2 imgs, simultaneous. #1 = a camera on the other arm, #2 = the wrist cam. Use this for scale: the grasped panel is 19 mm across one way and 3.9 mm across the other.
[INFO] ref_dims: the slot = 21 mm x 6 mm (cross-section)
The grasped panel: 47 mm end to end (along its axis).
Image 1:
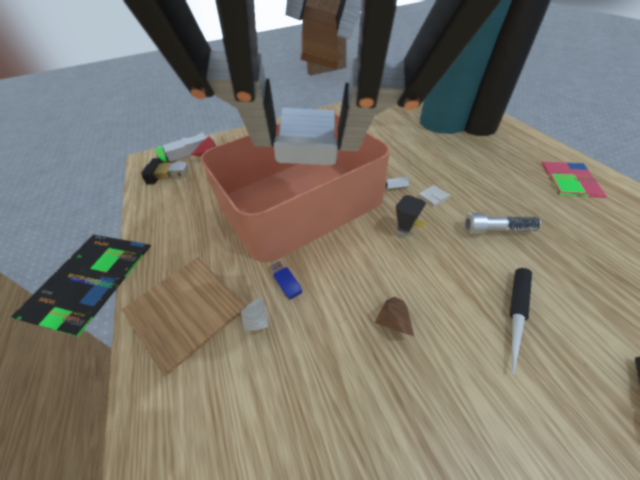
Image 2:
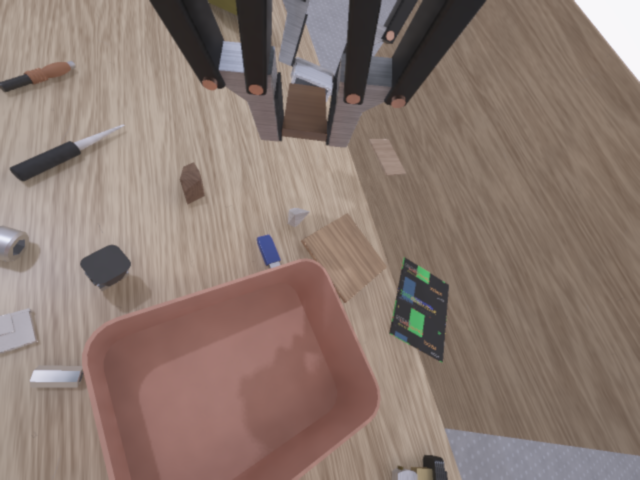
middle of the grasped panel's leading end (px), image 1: (319, 61)
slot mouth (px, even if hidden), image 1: (308, 117)
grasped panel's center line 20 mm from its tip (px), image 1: (319, 39)
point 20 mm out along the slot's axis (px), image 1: (309, 91)
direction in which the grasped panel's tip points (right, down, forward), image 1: [-0.01, 0.88, -0.48]
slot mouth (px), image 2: (310, 88)
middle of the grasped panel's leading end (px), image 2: (307, 89)
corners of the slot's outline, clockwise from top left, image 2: (296, 77), (328, 90), (324, 99), (293, 86)
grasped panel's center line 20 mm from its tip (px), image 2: (306, 106)
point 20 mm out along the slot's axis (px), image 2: (309, 102)
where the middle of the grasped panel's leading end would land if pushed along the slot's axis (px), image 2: (309, 69)
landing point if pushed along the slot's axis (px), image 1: (318, 98)
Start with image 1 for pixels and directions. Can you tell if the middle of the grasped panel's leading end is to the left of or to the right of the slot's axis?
right
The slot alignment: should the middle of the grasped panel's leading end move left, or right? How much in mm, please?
left, 4.2 mm
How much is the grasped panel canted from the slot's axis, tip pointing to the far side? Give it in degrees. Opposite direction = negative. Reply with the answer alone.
0
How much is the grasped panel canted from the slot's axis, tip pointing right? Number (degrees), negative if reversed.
+2
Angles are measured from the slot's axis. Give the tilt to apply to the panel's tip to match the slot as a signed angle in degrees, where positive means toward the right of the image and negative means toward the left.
-2°
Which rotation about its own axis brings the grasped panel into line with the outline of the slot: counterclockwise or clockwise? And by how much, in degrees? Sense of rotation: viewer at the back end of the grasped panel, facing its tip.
clockwise, 13°
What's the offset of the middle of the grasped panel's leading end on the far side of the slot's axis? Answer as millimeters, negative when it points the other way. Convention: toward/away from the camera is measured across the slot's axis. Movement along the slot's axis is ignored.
-10.2
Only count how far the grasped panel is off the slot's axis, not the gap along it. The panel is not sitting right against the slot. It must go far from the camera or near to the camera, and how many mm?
Far from the camera, by 10.2 mm.
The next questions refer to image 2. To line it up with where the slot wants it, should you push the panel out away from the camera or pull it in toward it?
Push out
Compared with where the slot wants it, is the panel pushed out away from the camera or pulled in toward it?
Pulled in
